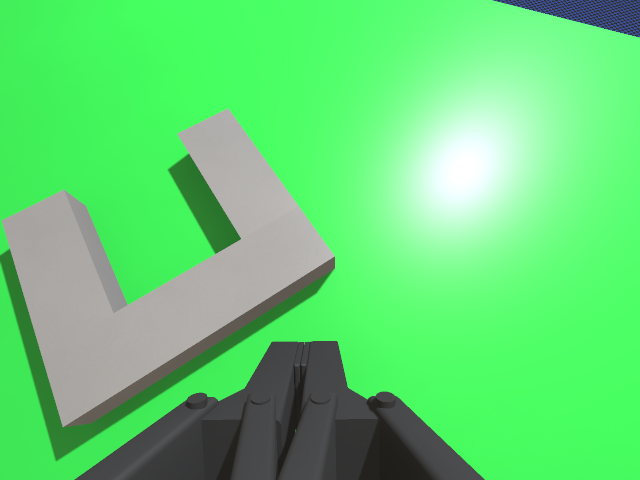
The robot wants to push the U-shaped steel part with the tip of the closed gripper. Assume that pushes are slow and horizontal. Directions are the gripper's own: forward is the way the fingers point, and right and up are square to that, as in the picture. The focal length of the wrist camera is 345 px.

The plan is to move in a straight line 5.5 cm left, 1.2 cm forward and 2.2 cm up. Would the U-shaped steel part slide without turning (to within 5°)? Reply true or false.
false

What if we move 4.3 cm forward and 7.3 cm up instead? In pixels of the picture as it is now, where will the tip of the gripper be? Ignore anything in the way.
(307, 172)
